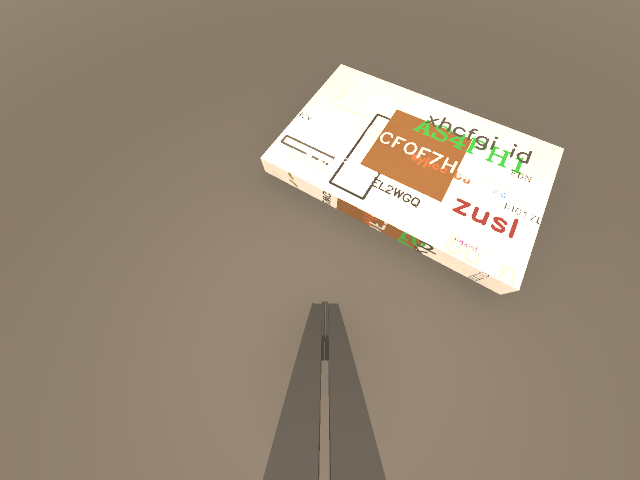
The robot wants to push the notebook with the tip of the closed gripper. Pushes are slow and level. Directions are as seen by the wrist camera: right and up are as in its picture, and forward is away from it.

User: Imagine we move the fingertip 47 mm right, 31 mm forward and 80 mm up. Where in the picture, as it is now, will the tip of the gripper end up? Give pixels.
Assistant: (407, 154)

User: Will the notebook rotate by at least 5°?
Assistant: No.
